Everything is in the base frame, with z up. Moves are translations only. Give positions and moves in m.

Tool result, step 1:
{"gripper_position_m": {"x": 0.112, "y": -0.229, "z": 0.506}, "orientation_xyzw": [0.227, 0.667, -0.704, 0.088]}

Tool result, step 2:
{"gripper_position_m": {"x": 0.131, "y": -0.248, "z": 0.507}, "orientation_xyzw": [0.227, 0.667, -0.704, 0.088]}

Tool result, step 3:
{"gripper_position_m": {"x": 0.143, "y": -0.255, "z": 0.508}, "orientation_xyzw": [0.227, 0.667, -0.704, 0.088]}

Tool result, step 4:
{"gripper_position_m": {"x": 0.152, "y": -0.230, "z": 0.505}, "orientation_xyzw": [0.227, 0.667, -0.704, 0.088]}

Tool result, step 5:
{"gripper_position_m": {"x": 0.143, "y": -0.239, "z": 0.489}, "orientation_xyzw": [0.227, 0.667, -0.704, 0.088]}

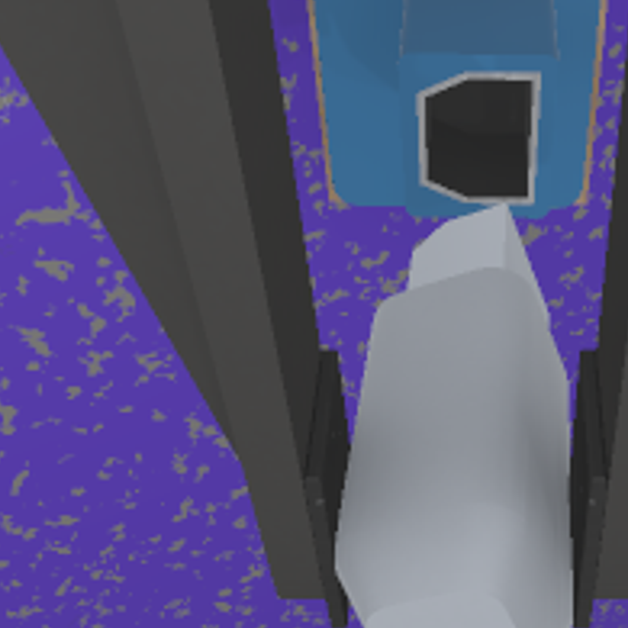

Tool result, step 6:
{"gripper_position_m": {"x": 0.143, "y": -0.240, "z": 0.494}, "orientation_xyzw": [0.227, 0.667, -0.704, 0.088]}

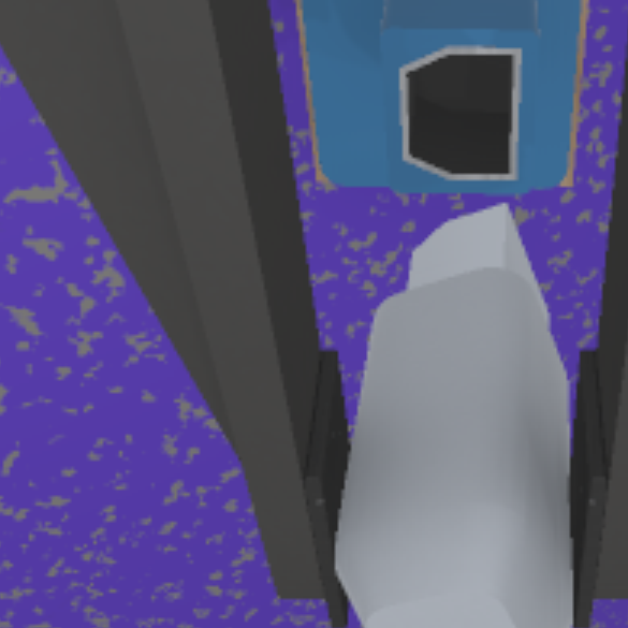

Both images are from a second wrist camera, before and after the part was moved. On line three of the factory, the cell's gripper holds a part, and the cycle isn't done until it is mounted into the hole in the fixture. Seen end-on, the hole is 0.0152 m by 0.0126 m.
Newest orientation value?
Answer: [0.227, 0.667, -0.704, 0.088]

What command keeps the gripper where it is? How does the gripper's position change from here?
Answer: {"x": 0.000, "y": 0.000, "z": 0.000}
